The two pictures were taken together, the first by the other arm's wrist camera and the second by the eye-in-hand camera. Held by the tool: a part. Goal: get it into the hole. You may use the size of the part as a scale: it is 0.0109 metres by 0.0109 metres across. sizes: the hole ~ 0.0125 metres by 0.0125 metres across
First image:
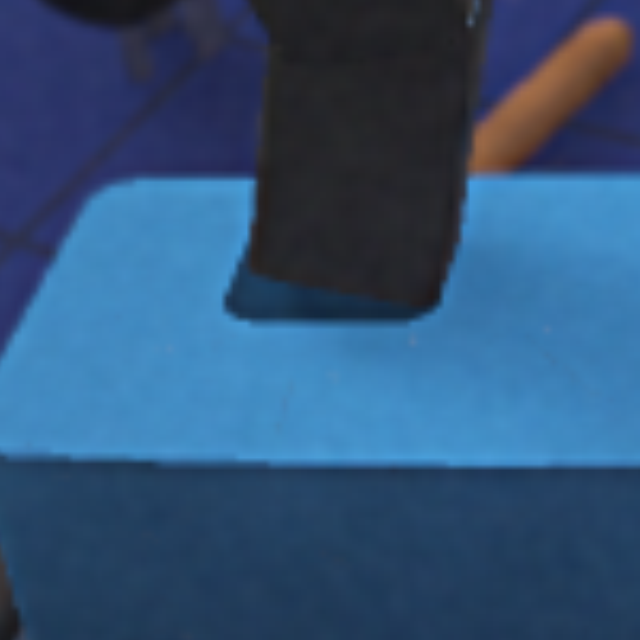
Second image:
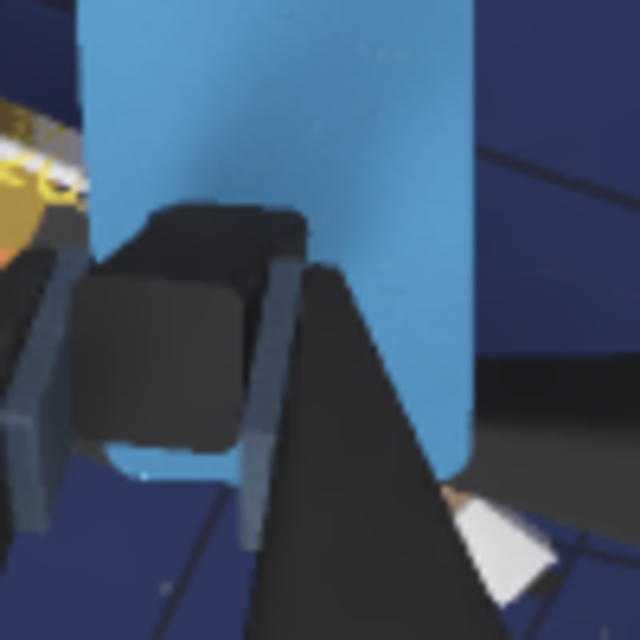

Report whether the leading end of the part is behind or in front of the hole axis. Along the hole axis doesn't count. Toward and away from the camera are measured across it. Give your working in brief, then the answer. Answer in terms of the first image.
The first image: tip at [357, 249], hole at [342, 263]
The second image: tip at [234, 275], hole at [225, 281]
Let g be the gap along the axis, d the offset away from the first image's camera, and s the offset to the right in the first image
s ≈ 1.0 mm
In the first image it looks 0.7 mm out along the axis: 0.86 g + 0.52 d = 0.7
In the second image it looks 0.6 mm across the axis (right is positive): -0.89 d - 0.46 s = 0.6
Solving: g = 1.5 mm, d = -1.2 mm
=> in front
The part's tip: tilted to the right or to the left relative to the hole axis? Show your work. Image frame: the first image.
Tip at [357, 249]
10 mm back along its center line: [375, 87]
If it were straight, that would be at [339, 91]
The difference has a component of 37.0 px to the right
At about 18.28 px/mm, that's 37.0 / 18.28 = 2.0 mm
Its rear end leans asin(2.0 / 10) = 12° that way, so its tip points to the left
=> left
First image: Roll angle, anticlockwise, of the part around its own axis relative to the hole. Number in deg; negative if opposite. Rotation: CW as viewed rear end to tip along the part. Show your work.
Across its tip, its midline runs from [264, 231] to [451, 265]
Matched to the hole, that would run from [263, 233] to [452, 264]
So it's rolled about 2° clockwise
=> -2
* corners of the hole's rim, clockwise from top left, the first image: [259, 210], [459, 208], [437, 323], [215, 321]
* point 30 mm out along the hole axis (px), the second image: [176, 476]
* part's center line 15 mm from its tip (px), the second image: [192, 323]
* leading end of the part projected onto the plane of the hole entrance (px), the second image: [236, 267]
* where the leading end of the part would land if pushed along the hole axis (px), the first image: [360, 271]
